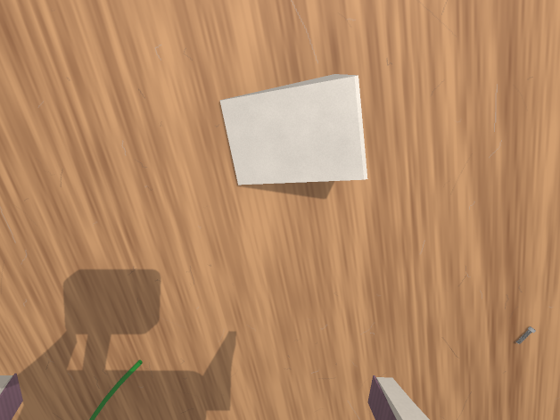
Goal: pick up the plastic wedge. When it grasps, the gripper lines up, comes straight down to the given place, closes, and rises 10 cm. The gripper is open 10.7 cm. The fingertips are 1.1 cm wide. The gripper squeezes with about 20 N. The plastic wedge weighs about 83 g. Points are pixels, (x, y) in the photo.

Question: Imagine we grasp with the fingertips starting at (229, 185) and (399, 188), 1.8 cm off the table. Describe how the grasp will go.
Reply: It slips out as the fingers close.
